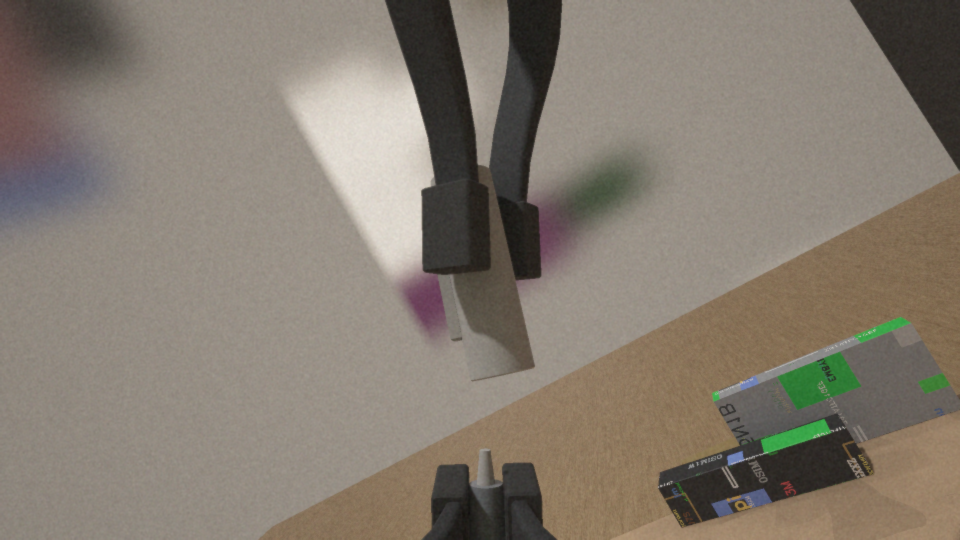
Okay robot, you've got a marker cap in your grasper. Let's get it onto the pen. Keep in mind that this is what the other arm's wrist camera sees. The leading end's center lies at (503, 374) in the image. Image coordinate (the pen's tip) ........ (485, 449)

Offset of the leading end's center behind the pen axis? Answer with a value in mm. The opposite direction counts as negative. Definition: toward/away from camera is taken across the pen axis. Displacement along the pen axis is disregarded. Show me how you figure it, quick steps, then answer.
Leading end at (503, 374), pen at (485, 449)
Gap along the axis ≈ 18.6 mm
Pushed straight on, it lands at (506, 465)
Its miss has a component of 15.9 px toward the viewer
Scale that way ≈ 1.09 px/mm
Offset = 15.9 / 1.09 = 14.6 mm
So: -14.6

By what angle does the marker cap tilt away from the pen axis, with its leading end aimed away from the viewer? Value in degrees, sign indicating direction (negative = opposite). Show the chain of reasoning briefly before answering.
If it were straight, the marker cap would be seen about 85° from end-on
It's seen about 89° from end-on
Its back end leans 89 - 85 = 4° away from the viewer, so its leading end points toward the viewer
So: -4

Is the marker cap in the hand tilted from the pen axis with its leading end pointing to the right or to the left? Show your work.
Leading end at (503, 374)
20 mm back along its center line: (483, 284)
If it were straight, that would be at (499, 281)
The difference has a component of 16.5 px to the left
At about 4.56 px/mm, that's 16.5 / 4.56 = 3.6 mm
Its back end leans asin(3.6 / 20) = 10° that way, so its leading end points to the right
So: Right

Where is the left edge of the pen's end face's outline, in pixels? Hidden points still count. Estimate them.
(479, 450)

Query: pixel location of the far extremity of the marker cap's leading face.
(502, 374)

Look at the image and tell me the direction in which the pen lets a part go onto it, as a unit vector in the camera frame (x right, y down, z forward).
[0.03, 0.99, -0.12]

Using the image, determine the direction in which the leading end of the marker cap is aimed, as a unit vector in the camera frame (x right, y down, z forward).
[0.21, 0.96, -0.19]
